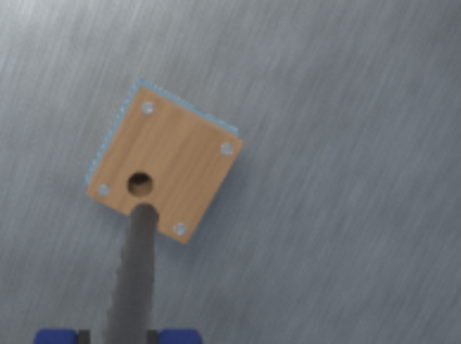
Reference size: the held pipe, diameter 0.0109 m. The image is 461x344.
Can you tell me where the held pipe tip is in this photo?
(144, 216)
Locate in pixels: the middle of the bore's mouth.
(140, 184)
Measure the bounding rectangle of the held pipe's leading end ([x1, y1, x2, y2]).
[129, 202, 158, 230]
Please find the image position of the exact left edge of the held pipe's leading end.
(129, 216)
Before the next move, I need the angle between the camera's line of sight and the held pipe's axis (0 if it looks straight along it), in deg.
17
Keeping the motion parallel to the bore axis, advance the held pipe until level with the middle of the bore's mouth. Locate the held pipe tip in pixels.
(140, 189)
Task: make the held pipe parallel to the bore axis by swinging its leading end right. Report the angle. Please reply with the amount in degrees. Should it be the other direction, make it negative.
-5
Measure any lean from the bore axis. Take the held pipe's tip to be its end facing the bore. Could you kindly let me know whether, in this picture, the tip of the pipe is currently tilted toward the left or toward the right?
The tip is tilted toward the right.
